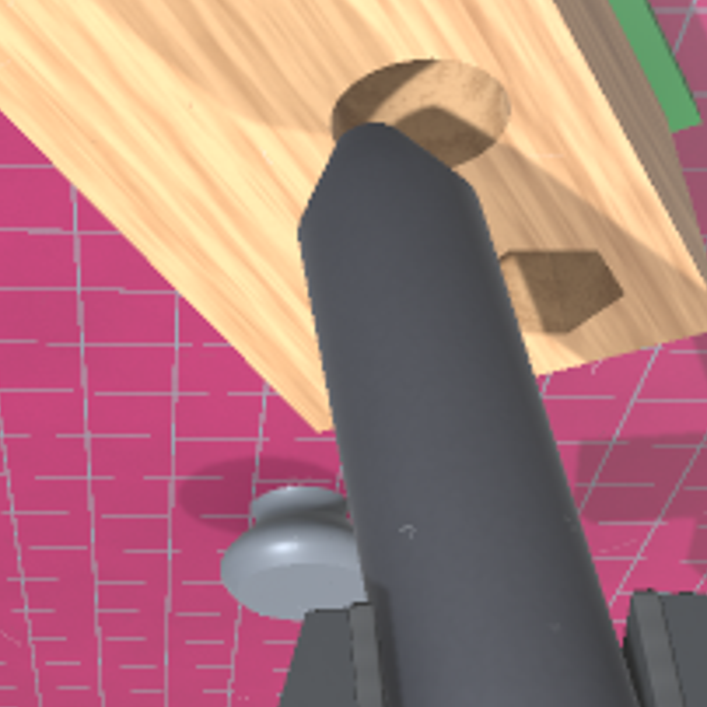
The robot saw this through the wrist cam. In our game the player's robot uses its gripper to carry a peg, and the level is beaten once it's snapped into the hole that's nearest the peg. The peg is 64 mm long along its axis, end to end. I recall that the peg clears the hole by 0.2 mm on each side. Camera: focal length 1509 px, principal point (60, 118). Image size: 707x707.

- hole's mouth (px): (419, 119)
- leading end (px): (369, 147)
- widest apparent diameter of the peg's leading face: 71 px
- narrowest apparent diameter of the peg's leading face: 48 px
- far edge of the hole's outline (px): (425, 173)
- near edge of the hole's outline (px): (412, 60)
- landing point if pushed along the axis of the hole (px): (366, 126)
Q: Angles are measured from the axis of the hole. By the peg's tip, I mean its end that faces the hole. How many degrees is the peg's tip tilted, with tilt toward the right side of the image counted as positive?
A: -5.1°
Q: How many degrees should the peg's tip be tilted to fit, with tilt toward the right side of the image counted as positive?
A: 5.1°
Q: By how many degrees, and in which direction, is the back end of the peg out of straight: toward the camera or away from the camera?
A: 4.5°, toward the camera
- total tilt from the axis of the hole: 6.8°
